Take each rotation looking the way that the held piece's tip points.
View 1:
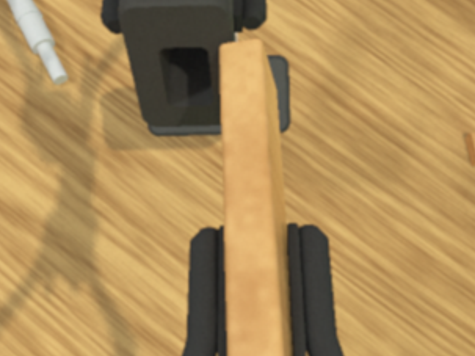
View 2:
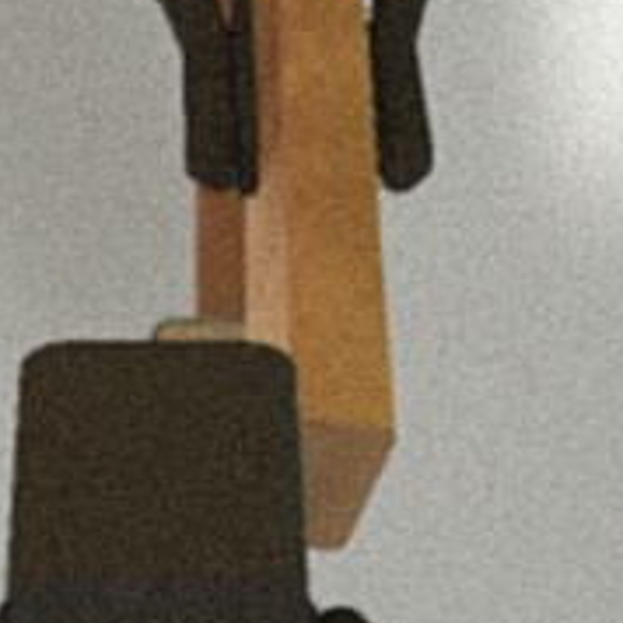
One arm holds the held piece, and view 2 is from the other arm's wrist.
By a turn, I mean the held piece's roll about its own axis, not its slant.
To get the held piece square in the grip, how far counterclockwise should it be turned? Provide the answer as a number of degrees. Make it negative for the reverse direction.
-10

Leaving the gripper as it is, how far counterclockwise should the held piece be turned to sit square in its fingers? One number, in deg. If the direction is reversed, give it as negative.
-10
